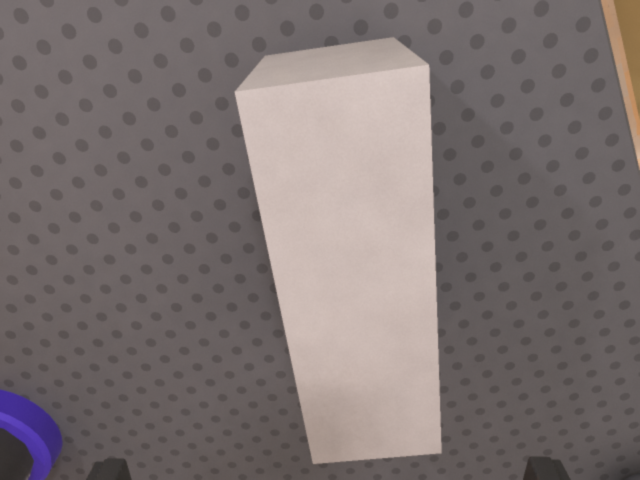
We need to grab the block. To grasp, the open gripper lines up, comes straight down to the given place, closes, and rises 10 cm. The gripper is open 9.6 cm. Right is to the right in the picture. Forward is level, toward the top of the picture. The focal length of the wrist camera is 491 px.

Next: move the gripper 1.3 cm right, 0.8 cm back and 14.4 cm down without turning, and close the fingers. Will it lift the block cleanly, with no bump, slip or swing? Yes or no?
Yes
